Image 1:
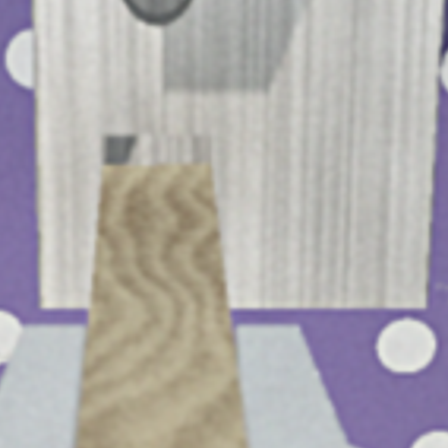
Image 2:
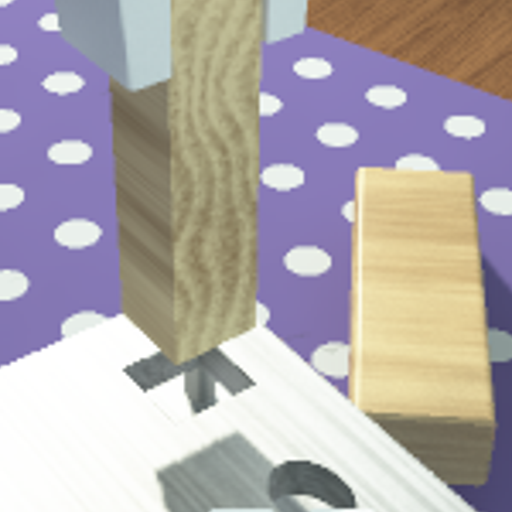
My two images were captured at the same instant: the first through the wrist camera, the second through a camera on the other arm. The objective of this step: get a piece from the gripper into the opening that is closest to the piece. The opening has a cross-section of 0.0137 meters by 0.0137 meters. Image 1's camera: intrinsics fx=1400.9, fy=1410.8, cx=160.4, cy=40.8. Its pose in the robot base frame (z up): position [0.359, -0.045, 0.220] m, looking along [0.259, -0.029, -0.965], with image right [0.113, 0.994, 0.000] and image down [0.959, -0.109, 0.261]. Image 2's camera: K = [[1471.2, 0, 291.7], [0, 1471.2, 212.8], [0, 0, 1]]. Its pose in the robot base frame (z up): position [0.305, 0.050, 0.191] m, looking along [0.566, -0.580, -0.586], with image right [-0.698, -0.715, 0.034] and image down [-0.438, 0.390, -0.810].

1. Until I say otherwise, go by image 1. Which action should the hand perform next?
It's lined up and straight, so push it straight in.

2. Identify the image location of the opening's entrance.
[157, 186]

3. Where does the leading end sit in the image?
[156, 215]

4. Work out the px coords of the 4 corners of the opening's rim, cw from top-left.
[104, 136], [210, 136], [209, 235], [105, 235]

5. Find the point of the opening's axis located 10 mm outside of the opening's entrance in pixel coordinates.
[157, 215]

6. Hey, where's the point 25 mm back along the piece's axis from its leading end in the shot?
[158, 306]

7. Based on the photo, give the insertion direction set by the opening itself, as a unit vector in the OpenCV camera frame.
[0.00, -0.26, 0.97]

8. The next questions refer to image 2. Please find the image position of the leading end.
[188, 320]

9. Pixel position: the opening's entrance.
[188, 376]

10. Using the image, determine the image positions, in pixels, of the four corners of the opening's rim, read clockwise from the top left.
[122, 369], [200, 332], [255, 383], [175, 423]

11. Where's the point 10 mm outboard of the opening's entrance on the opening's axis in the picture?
[187, 322]

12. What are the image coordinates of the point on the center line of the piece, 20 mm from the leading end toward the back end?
[186, 203]

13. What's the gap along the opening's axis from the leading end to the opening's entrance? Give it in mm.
10.4 mm

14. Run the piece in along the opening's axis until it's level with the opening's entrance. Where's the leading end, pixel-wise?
[189, 376]

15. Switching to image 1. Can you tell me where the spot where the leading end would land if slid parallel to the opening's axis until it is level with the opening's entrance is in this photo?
[157, 185]
